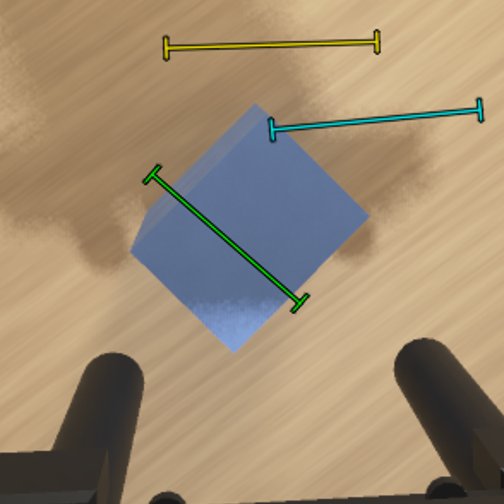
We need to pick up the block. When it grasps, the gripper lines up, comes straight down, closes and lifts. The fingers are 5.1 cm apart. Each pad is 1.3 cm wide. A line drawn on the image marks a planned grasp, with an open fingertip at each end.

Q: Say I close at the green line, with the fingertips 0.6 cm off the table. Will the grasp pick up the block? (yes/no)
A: yes
